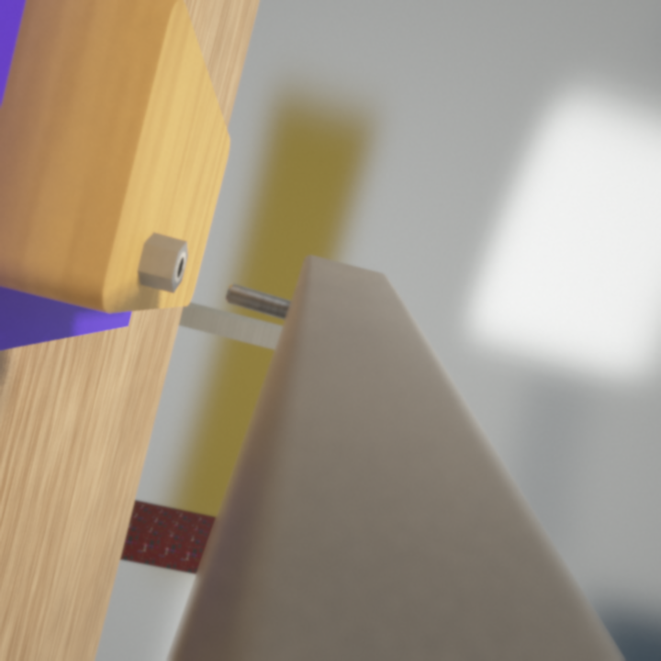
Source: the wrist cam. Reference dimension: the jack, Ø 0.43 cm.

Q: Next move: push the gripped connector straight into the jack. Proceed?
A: No. Move the gripped connector 2 mm toward the top of the picture and 1 mm to the far side. Then slide it straight in.
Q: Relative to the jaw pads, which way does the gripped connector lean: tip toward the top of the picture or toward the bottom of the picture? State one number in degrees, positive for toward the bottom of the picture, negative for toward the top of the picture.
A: -4
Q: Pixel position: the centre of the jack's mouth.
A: (180, 267)
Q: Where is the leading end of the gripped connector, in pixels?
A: (227, 292)
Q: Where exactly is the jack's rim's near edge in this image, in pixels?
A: (178, 266)
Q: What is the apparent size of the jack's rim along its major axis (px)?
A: 22
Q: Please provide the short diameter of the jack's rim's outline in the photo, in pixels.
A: 5
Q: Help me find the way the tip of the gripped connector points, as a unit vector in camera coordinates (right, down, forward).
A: [-0.95, -0.28, -0.13]
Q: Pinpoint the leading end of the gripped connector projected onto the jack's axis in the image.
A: (231, 280)
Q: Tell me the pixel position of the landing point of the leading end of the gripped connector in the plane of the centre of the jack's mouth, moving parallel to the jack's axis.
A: (176, 279)
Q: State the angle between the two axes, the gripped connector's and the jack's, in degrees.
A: 2
